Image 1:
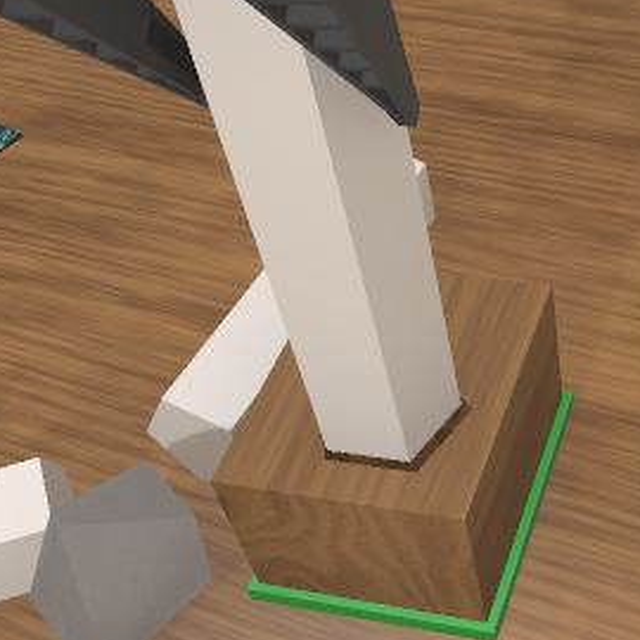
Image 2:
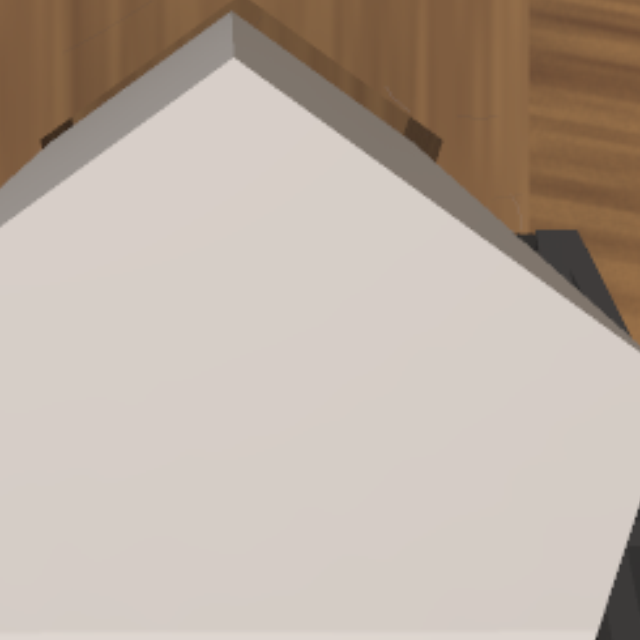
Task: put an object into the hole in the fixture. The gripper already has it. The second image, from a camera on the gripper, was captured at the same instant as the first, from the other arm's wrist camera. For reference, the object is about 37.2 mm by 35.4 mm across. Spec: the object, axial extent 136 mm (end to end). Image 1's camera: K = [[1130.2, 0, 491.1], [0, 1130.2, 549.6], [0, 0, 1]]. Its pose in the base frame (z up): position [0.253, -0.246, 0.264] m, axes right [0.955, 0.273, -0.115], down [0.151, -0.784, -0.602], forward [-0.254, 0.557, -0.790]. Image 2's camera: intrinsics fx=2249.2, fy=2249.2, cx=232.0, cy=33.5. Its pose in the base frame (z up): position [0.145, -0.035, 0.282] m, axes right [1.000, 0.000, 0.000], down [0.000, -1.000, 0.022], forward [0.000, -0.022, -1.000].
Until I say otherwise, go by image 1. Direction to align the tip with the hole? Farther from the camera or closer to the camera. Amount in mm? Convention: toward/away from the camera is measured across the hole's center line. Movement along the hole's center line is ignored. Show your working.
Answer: Tip at (388, 411), hole at (391, 416)
Gap along the axis ≈ 1.2 mm
Pushed straight in, it lands at (388, 415)
Its miss has a component of 2.5 px farther from the camera
Scale that way ≈ 2.66 px/mm
Offset = 2.5 / 2.66 = 0.9 mm
=> Closer, 0.9 mm

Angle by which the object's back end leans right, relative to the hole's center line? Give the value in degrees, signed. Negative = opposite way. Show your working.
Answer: Tip at (388, 411)
50 mm back along its center line: (347, 261)
If it were straight, that would be at (347, 260)
The difference has a component of 0.0 px left
At about 4.34 px/mm, that's 0.0 / 4.34 = 0.0 mm
Its back end leans asin(0.0 / 50) = 0° that way
=> 0
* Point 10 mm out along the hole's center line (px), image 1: (384, 389)
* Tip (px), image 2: (231, 202)
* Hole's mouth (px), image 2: (241, 205)
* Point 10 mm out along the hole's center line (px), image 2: (241, 215)
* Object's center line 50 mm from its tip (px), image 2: (232, 264)
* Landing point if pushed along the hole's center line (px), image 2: (231, 201)
